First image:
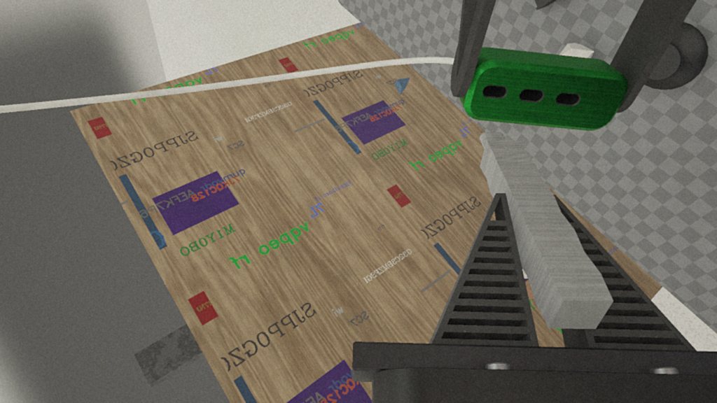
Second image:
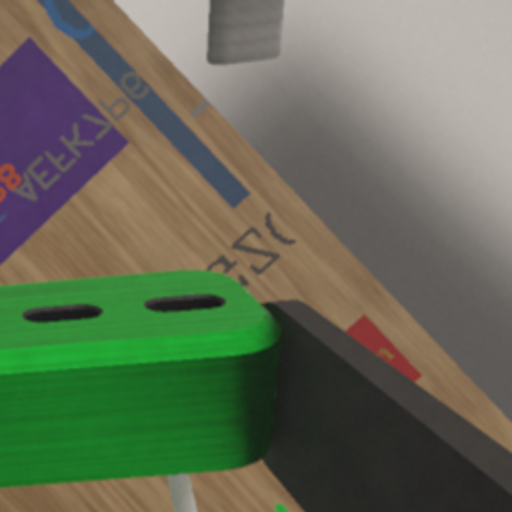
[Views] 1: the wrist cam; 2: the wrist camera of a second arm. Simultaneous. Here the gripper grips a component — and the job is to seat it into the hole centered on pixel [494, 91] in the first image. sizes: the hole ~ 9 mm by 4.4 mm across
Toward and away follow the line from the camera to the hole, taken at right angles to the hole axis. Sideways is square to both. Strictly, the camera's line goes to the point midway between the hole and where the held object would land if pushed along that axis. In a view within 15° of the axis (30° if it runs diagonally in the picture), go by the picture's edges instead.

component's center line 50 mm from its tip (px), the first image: (540, 235)
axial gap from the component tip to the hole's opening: 27 mm
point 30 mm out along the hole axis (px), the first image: (517, 128)
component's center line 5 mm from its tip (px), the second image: (245, 14)
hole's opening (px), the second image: (184, 303)
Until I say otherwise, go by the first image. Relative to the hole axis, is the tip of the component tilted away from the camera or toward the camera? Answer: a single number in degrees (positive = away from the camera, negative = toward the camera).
-1
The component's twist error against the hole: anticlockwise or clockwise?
The twist error is anticlockwise.
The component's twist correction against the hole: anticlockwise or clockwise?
The twist correction is clockwise.
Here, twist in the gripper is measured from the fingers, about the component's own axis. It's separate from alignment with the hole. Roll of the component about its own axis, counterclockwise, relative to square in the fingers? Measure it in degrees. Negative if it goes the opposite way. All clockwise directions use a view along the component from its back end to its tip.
0
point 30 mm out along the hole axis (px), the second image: (200, 46)
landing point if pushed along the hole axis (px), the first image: (474, 103)
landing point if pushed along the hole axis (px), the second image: (225, 282)
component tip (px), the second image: (243, 60)
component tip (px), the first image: (491, 136)
